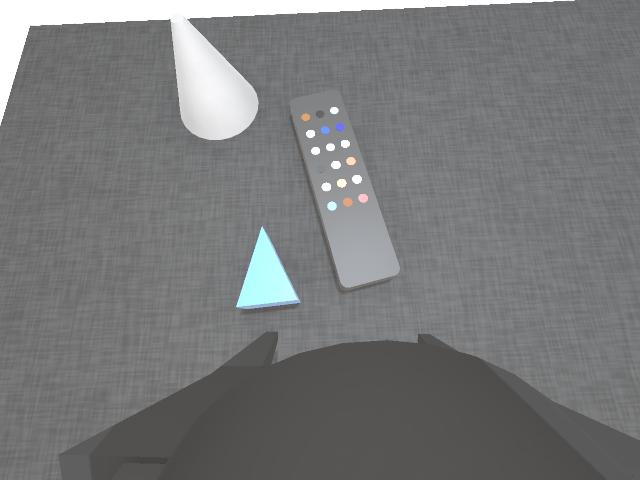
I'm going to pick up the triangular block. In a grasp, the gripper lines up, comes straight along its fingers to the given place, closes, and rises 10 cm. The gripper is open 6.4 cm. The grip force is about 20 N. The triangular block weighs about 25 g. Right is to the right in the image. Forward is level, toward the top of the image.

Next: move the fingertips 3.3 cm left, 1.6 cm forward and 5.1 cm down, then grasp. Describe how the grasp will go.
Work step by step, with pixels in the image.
Open fingertips: (239, 306) and (339, 307)
Their height above the table: 2.9 cm
Way in: clear.
Between the pads: nothing. They close 0.3 cm short of it.
Answer: The fingers miss it, and close on air.

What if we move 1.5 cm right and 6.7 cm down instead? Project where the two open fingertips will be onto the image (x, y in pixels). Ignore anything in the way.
(314, 332) and (410, 334)

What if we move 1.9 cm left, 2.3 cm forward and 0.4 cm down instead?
(242, 287) and (372, 289)

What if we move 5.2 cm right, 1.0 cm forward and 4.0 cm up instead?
(414, 308) and (607, 310)
